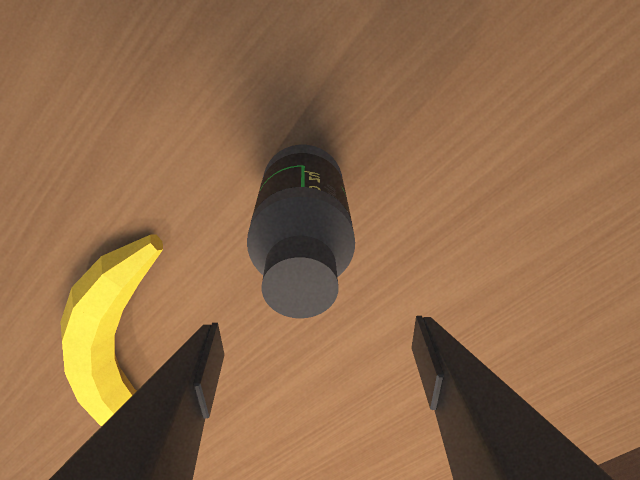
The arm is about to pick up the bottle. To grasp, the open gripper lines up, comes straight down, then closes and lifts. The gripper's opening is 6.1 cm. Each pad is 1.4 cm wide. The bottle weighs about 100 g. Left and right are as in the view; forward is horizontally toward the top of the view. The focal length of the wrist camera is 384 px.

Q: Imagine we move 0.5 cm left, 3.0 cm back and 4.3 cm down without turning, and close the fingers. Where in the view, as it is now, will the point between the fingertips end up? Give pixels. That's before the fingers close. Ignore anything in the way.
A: (305, 314)

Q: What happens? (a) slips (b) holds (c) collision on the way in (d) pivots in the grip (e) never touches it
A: e

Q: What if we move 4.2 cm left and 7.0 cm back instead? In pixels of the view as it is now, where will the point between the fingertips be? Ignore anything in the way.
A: (215, 461)

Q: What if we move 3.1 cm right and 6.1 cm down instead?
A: (382, 236)
